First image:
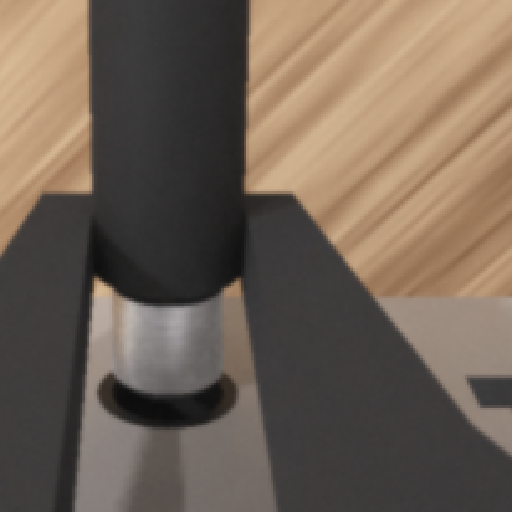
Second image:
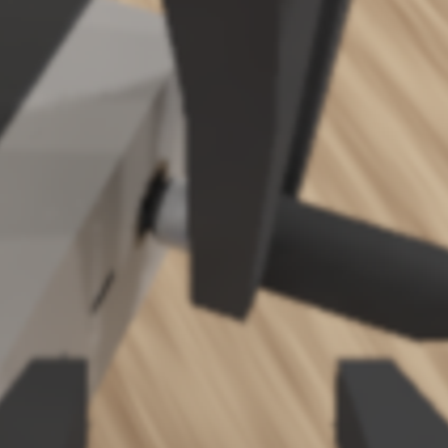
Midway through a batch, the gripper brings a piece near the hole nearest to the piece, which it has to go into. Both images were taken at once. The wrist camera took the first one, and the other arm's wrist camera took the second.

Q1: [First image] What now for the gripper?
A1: It's lined up and straight, so slide it straight in.
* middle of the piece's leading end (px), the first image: (167, 381)
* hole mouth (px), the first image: (167, 391)
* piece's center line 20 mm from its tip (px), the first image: (168, 215)
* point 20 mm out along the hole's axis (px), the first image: (168, 227)
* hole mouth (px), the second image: (150, 203)
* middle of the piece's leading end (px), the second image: (158, 205)
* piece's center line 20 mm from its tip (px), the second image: (272, 242)
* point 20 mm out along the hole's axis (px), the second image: (264, 240)
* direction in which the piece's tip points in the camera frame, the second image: [-0.93, -0.32, 0.16]
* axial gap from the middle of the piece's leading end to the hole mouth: 1 mm
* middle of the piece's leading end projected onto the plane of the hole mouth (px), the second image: (150, 203)
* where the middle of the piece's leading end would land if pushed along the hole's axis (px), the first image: (167, 392)
